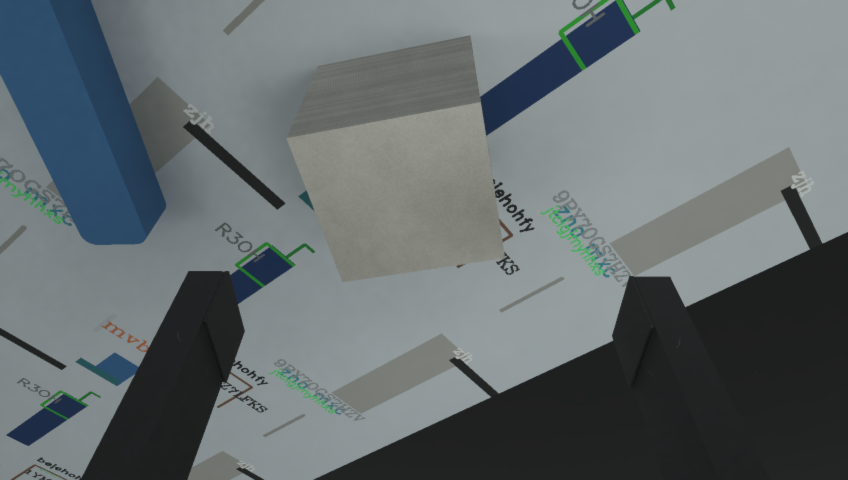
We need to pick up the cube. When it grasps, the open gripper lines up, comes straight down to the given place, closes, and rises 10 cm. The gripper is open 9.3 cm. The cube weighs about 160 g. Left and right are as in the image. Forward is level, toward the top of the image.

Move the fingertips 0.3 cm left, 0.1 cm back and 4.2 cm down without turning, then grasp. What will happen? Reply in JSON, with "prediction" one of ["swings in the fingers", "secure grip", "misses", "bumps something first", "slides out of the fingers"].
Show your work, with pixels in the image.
Open fingertips: (265, 206) and (573, 210)
Their height above the table: 6.0 cm
Way in: clear.
Between the pads: nothing. They close 0.4 cm short of it.
Answer: {"prediction": "misses"}

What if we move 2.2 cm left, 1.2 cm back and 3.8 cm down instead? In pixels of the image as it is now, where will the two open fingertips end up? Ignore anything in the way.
(207, 243) and (509, 247)

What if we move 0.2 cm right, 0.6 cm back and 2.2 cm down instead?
(268, 264) and (601, 268)

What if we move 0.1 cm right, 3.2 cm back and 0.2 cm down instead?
(263, 381) and (597, 385)

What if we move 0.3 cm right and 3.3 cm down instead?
(280, 222) and (602, 225)

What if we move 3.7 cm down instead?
(271, 215) and (587, 218)

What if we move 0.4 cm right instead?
(252, 303) and (634, 307)

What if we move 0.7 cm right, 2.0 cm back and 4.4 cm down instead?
(306, 253) and (592, 256)
